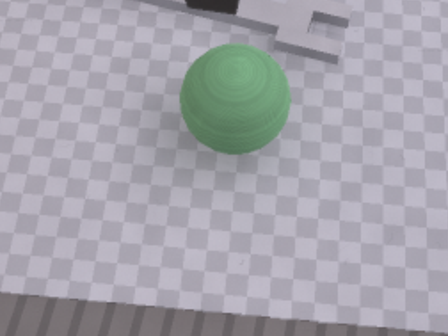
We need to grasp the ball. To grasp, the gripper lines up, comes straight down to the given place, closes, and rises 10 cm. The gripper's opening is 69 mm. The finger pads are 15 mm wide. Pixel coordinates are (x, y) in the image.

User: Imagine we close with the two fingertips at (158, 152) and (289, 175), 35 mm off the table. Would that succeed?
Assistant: No.
